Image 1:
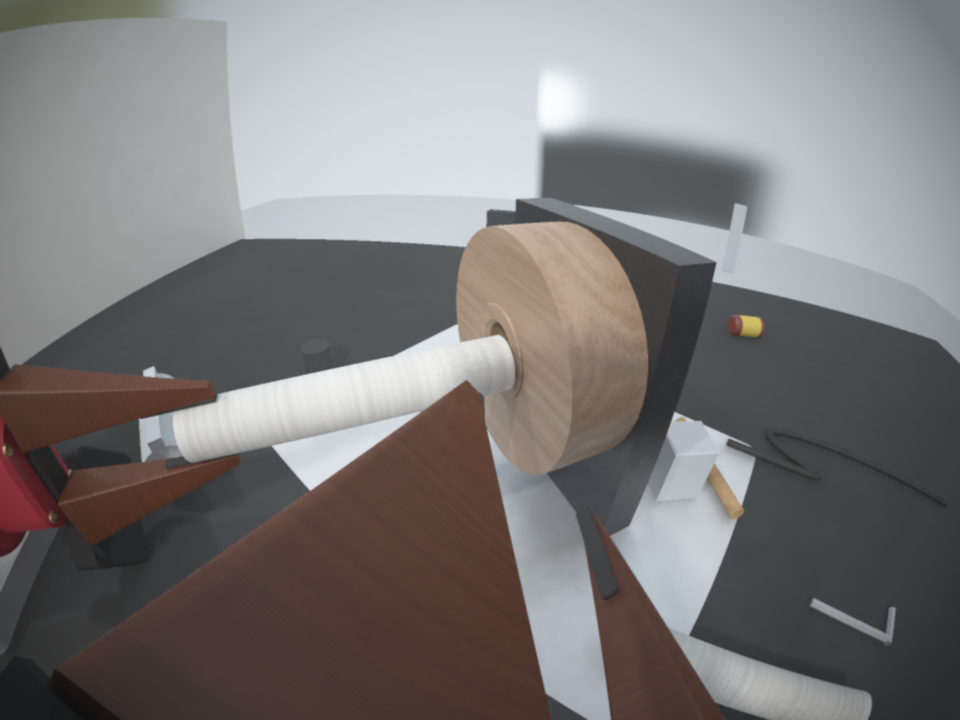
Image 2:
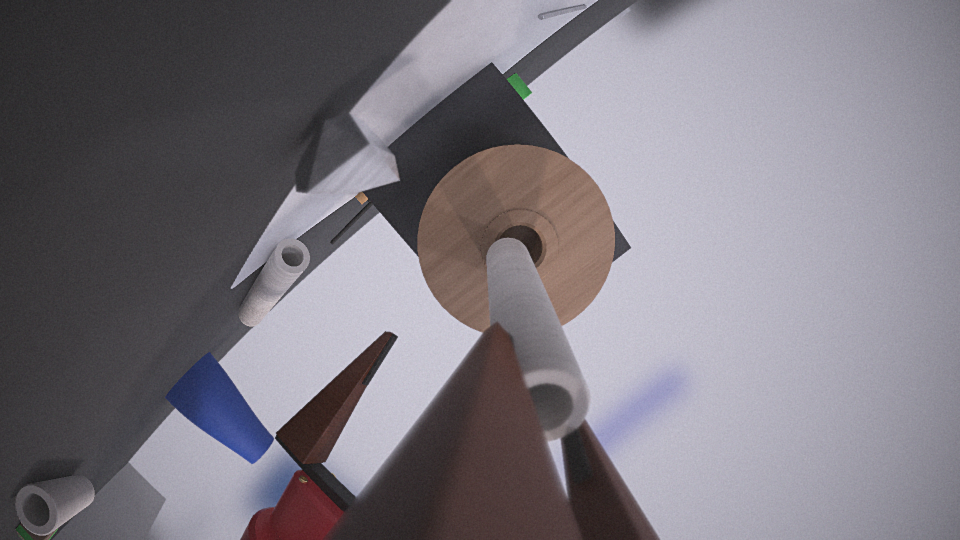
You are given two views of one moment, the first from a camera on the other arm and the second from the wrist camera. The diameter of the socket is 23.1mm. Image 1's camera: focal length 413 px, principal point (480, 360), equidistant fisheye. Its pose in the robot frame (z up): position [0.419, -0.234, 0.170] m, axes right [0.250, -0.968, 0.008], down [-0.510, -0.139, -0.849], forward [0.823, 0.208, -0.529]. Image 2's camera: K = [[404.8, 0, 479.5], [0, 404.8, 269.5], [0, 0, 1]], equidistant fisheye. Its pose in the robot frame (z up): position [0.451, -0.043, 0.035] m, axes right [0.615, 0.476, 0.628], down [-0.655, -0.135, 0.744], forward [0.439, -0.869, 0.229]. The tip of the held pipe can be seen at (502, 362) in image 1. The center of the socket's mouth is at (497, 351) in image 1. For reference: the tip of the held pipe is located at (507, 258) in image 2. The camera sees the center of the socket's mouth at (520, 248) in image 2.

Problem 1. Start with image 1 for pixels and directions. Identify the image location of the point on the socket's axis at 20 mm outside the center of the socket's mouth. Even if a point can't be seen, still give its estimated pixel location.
(450, 361)
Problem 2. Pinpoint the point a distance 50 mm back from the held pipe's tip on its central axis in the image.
(373, 391)
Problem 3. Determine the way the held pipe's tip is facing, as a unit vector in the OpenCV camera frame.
[0.92, -0.20, 0.34]
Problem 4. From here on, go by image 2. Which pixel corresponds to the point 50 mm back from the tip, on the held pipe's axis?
(516, 294)
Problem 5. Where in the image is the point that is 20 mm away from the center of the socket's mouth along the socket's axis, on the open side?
(524, 259)
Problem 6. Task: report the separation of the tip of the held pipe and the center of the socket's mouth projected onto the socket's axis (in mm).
2 mm
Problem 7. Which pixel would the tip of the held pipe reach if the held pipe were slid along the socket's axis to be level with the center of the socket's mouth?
(507, 257)
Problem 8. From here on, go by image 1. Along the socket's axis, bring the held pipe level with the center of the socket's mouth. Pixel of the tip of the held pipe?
(506, 361)
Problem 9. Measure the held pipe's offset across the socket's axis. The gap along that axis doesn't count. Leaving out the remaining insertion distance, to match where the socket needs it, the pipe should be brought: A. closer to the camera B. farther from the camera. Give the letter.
B
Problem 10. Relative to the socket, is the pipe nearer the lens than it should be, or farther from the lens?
Nearer
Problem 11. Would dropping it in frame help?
No
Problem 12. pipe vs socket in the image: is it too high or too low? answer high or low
low
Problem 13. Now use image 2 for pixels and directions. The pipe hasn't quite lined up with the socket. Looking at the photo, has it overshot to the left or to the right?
It has overshot to the left.
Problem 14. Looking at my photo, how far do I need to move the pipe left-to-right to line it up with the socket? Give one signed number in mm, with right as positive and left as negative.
+7 mm
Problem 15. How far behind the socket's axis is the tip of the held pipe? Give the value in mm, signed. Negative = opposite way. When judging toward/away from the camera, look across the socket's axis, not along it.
+3
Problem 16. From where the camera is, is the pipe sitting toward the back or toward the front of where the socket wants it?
back
